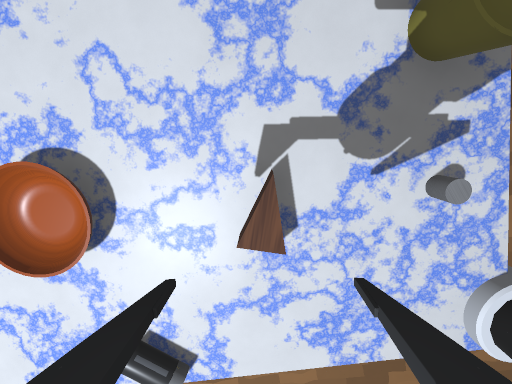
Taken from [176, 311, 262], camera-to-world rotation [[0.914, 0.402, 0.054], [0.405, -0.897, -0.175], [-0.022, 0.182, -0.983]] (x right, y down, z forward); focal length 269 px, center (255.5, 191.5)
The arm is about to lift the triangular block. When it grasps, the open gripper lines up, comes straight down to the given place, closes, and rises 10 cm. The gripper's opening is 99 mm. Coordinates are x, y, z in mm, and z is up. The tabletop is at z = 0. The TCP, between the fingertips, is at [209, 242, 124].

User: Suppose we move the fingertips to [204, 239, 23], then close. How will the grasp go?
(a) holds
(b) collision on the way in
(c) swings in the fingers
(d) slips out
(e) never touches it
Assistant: a
